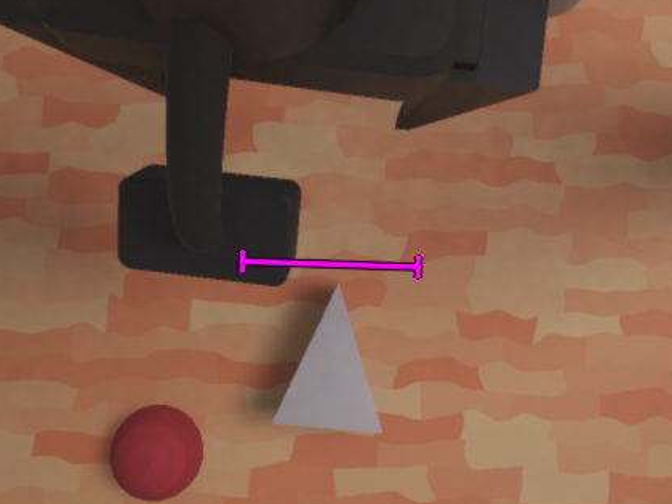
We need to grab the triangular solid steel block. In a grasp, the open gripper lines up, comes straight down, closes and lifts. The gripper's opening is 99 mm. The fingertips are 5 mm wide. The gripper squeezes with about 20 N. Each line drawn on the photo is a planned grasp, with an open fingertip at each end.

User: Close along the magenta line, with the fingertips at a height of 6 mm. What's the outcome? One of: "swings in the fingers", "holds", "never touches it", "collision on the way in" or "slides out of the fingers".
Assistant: never touches it
